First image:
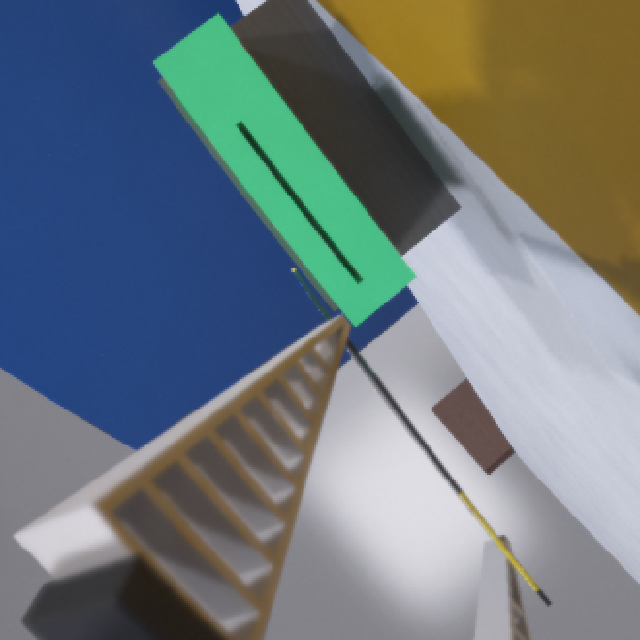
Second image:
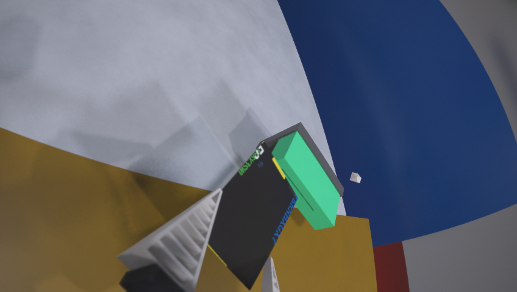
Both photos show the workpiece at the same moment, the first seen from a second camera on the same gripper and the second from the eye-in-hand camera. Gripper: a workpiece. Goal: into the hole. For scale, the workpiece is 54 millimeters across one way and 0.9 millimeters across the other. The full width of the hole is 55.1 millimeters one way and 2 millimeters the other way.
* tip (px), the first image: (352,354)
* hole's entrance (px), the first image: (299,203)
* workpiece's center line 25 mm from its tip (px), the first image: (375,385)
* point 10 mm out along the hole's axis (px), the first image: (302,205)
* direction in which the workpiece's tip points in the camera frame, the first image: [-0.35, -0.08, 0.93]
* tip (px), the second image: (281,171)
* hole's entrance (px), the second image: (298,191)
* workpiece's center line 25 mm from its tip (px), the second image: (268,191)
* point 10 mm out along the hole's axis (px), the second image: (295,198)
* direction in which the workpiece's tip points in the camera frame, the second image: [0.42, -0.49, 0.77]
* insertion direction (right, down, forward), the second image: [0.36, -0.55, 0.75]
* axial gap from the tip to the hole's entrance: 19.8 mm
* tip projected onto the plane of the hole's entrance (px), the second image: (288,155)
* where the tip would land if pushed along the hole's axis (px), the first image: (341,338)
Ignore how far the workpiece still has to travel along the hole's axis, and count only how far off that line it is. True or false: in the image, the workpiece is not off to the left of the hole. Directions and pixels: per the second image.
False
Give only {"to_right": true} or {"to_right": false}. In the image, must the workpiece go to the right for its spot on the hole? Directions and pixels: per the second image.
{"to_right": true}
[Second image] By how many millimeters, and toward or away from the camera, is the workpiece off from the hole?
34.2 mm toward the camera.
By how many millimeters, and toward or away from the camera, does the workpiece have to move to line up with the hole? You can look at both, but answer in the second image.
34.2 mm away from the camera.
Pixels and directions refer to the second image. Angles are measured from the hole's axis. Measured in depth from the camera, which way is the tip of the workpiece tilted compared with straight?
Away from the camera
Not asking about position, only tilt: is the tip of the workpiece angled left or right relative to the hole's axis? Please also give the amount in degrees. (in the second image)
4.2° right
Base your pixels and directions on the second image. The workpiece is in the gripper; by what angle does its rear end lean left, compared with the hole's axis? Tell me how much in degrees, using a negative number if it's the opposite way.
+4.2
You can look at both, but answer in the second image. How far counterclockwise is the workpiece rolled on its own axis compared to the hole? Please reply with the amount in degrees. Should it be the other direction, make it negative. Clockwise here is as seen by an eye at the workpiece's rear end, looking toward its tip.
-4.1
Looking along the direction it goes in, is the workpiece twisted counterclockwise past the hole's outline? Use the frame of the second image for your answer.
No.
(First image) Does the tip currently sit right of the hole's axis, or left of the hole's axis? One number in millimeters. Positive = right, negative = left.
+11.1
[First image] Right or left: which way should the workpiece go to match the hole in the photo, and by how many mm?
Left, 11.1 mm
